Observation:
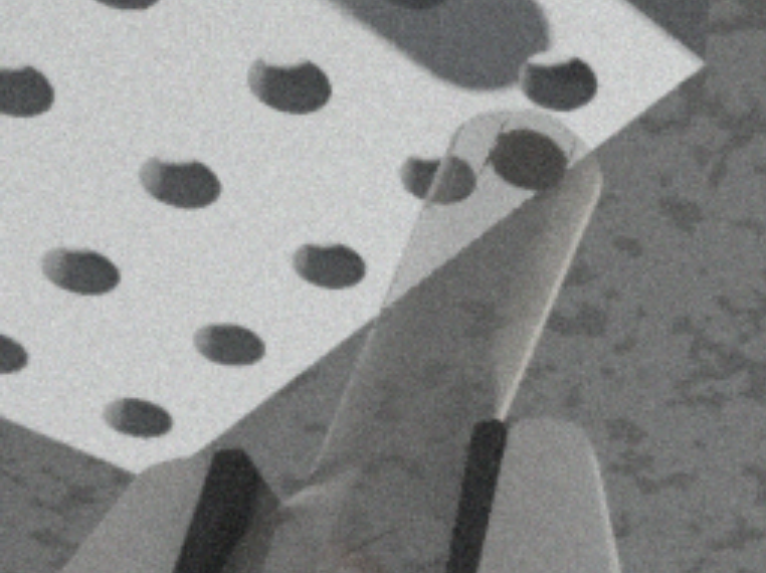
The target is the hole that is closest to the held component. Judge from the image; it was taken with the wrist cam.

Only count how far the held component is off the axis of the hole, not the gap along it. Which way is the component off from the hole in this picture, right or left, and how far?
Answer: Left, 1 mm

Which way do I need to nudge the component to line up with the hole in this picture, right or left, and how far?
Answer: Right, 1 mm

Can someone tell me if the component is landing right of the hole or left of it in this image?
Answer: It's landing left of it.

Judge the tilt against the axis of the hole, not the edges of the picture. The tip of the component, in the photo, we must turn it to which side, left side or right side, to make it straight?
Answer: left

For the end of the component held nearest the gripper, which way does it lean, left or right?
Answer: left

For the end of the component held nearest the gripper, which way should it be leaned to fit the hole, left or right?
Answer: right

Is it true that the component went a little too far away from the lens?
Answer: Yes

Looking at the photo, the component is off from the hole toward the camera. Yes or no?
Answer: No

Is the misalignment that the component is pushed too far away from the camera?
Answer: Yes
